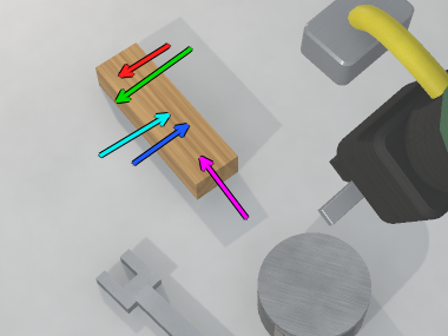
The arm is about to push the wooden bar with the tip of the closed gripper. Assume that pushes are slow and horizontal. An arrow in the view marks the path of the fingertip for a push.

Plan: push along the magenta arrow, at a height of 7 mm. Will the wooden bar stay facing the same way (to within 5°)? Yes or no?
Yes
